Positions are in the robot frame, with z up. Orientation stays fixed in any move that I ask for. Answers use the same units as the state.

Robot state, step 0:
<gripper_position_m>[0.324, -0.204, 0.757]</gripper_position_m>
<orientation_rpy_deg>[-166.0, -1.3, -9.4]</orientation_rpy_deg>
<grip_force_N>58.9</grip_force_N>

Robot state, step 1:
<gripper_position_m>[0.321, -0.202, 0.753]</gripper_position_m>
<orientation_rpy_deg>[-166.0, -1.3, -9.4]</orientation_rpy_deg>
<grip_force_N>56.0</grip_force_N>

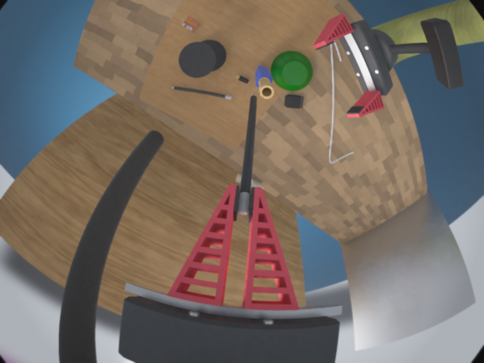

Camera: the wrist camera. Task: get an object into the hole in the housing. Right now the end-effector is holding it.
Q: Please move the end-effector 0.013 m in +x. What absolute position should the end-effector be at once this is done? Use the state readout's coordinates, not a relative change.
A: [0.334, -0.202, 0.753]
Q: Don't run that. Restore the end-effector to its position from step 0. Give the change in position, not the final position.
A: [0.003, -0.002, 0.004]
